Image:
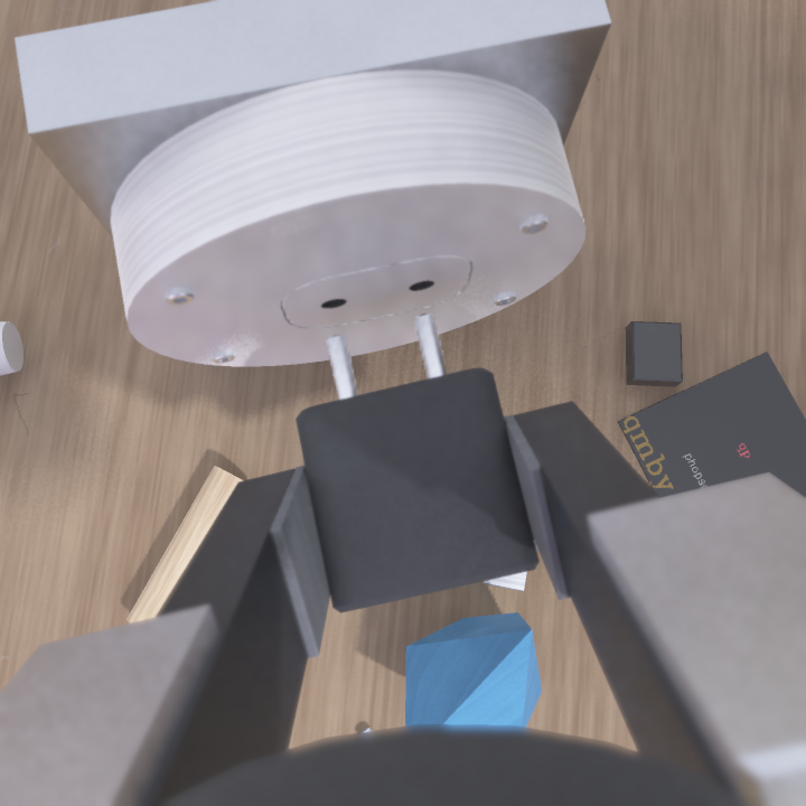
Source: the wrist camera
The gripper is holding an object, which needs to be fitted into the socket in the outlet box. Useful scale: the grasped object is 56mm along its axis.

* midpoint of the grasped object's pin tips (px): [379, 326]
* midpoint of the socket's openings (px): [377, 294]
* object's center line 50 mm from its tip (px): [432, 562]
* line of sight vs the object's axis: 73°
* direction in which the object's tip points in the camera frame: [-0.21, -0.96, 0.20]
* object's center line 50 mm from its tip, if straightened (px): [432, 562]
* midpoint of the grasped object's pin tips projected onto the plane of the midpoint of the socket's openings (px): [372, 295]

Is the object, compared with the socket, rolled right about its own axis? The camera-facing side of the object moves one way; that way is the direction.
no

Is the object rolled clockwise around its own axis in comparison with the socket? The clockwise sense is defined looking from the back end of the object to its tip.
no
